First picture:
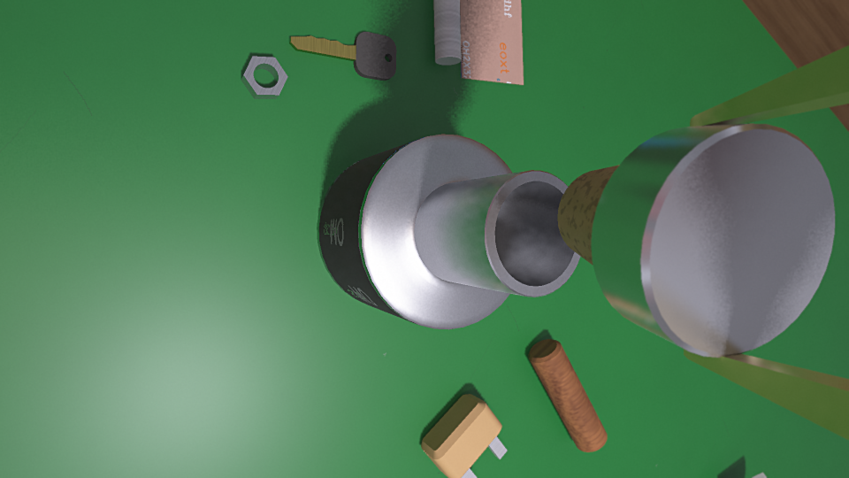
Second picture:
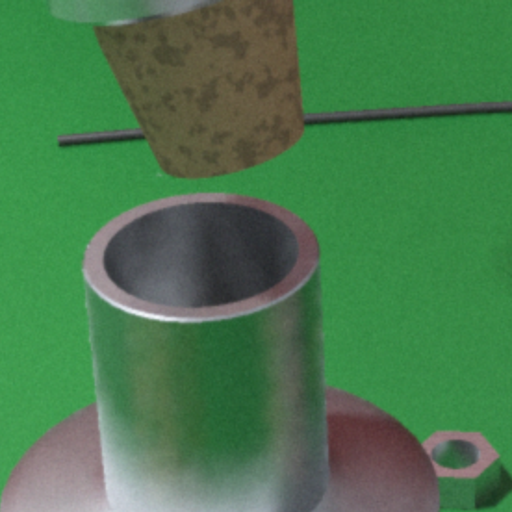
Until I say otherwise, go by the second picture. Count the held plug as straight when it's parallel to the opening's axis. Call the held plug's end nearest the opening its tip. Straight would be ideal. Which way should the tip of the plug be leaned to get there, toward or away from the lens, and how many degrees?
Away from the lens, 10°
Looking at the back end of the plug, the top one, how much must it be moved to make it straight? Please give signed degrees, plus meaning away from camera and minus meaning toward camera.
-10°
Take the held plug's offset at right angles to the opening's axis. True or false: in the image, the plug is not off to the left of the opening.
True
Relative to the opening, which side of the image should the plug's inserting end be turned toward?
Left
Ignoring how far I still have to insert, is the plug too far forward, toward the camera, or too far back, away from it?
It's too far forward.
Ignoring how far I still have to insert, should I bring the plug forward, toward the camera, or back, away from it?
I should bring it back.
